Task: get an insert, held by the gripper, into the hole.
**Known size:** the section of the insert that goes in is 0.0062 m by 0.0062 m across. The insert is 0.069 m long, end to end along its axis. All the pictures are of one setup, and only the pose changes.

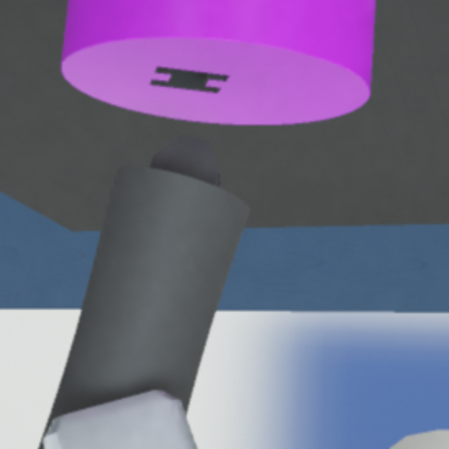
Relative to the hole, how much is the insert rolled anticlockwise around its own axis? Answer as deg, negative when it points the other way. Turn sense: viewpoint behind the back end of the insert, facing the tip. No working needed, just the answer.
12
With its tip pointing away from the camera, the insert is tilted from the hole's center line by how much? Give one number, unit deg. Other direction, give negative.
2
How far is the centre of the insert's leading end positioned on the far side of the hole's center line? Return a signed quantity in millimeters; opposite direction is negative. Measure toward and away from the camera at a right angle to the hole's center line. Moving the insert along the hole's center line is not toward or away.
-1
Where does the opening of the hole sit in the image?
(188, 80)

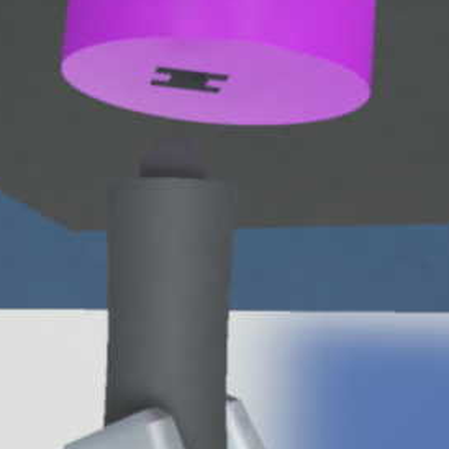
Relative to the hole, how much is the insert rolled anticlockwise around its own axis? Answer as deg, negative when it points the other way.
6
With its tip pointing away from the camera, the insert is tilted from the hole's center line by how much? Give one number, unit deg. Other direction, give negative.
-3
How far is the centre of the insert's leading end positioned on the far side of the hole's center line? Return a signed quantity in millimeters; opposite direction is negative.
3
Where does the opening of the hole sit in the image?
(188, 80)

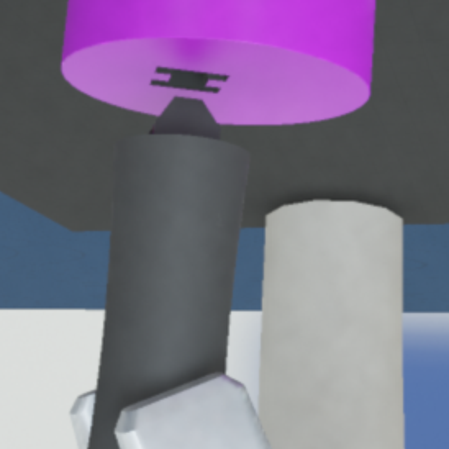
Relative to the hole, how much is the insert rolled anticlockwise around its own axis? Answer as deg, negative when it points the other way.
0
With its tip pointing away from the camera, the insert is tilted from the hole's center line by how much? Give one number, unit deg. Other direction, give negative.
0
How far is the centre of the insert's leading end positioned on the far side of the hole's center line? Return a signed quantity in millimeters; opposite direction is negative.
0
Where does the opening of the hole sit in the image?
(188, 80)

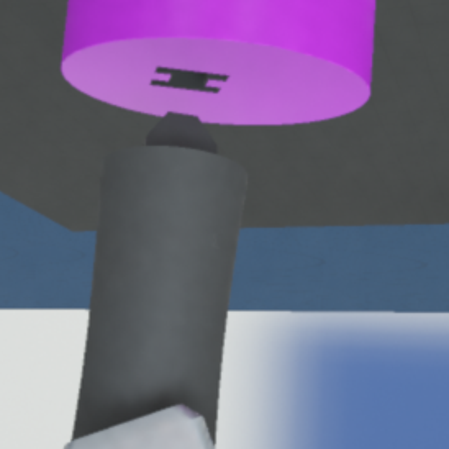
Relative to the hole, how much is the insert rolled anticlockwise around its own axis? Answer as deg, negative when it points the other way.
-1
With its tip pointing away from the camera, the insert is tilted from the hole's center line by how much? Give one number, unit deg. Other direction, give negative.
5
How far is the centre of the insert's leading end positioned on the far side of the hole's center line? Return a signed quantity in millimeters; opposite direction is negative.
-6
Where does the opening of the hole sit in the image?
(188, 80)

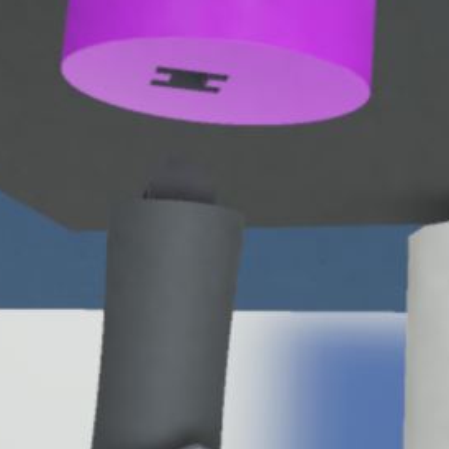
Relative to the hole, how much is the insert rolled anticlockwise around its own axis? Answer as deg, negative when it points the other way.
0
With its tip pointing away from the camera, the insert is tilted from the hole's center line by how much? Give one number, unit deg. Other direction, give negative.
0
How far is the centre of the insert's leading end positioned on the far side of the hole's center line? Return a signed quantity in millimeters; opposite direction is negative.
0
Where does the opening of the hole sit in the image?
(188, 80)

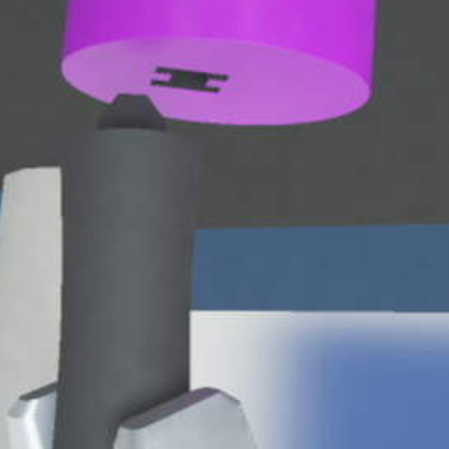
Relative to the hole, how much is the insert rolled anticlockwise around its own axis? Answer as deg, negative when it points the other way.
2
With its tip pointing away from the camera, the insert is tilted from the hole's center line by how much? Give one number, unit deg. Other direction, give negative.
2
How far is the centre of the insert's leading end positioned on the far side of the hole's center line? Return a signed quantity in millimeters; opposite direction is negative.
-2
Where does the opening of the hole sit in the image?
(188, 80)

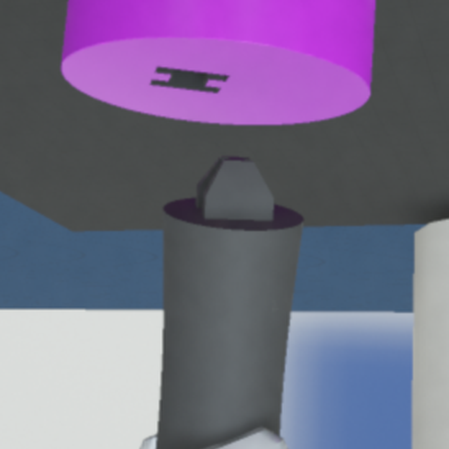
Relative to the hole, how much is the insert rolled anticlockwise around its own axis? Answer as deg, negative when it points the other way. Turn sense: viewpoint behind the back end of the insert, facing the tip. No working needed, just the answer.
0
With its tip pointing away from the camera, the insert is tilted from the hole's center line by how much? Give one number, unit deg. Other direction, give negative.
-19
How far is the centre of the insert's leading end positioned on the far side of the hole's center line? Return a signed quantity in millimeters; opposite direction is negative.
-4
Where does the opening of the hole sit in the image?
(188, 80)

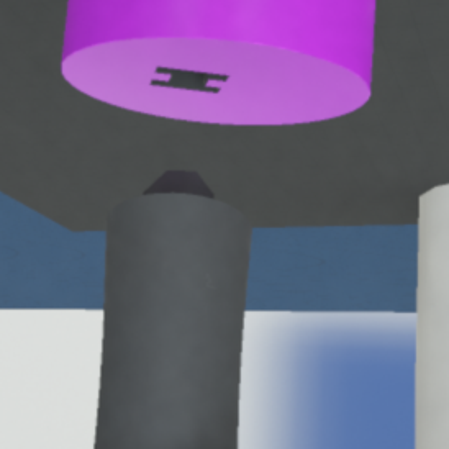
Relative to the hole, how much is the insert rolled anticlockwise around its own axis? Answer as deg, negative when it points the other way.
12
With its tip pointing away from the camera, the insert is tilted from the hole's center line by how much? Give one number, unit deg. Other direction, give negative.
15
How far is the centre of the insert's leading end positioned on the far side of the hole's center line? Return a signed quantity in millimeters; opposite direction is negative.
-4
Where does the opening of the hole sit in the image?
(188, 80)
